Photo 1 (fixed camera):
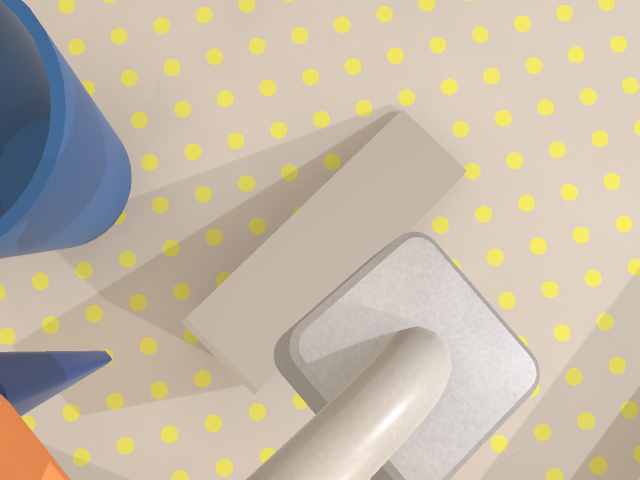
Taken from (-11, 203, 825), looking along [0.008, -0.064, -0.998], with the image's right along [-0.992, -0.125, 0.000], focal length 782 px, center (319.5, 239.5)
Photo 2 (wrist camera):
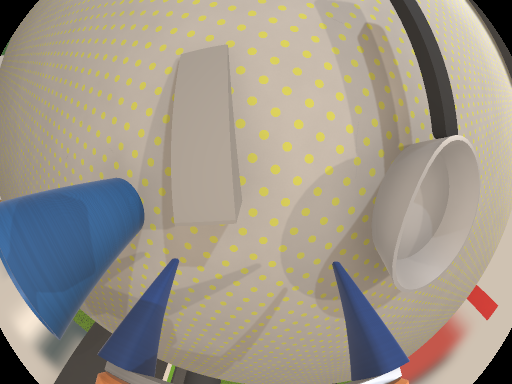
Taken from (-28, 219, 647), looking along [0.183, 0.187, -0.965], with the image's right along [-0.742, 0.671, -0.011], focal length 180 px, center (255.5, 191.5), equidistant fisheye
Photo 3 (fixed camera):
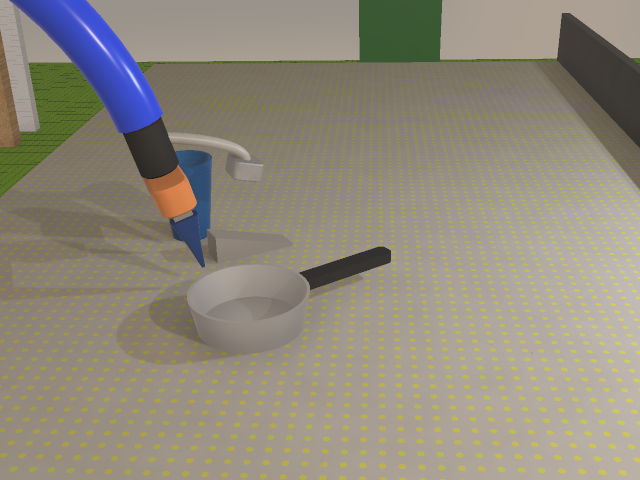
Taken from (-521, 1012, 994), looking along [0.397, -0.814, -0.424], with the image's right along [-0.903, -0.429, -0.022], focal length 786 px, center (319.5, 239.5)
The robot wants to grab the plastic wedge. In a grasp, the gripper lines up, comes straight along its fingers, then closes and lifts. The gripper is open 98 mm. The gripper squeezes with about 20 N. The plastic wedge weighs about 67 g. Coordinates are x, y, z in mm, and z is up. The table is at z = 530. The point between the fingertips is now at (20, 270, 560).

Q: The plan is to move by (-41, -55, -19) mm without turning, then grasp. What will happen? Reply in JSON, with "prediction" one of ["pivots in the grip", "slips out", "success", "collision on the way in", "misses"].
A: {"prediction": "success"}

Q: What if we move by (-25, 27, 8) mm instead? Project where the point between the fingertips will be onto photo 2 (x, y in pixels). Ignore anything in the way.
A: (317, 276)

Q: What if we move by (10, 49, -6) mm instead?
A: (289, 303)
